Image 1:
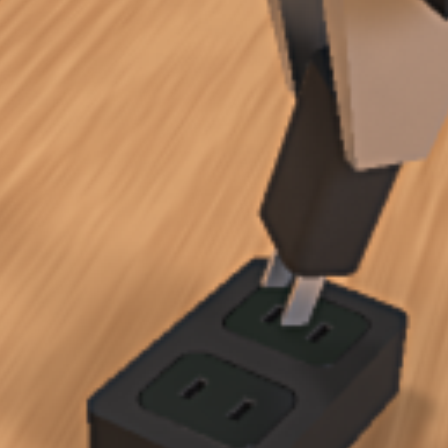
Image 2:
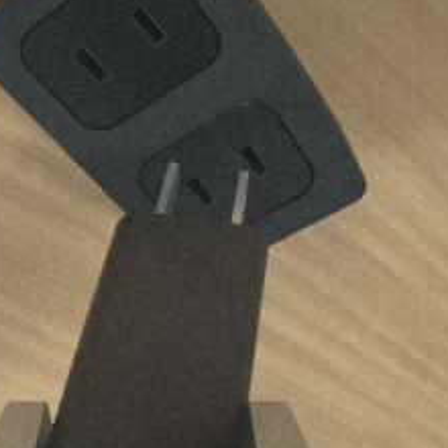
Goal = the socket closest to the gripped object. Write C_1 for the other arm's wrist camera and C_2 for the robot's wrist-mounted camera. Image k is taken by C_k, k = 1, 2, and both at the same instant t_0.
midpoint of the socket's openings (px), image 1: [296, 323]
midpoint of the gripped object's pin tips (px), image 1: [283, 304]
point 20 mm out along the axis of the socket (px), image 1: [301, 253]
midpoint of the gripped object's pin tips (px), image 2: [208, 178]
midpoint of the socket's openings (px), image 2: [226, 177]
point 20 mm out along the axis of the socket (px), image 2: [235, 236]
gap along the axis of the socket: 10 mm
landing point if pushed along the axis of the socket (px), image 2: [206, 152]
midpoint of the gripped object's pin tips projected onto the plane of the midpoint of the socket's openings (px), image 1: [281, 338]

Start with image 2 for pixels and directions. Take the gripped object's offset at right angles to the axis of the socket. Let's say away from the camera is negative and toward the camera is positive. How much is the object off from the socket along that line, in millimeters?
+6 mm

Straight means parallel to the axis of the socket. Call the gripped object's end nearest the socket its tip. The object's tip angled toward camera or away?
toward

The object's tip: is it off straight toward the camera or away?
Toward, by 8°.

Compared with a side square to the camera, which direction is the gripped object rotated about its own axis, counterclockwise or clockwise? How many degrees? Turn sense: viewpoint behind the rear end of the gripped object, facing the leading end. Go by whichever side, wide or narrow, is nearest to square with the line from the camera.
7° counterclockwise

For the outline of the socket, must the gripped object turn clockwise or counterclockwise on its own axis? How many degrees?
36° counterclockwise

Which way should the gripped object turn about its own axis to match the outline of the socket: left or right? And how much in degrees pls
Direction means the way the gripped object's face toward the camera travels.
36° left
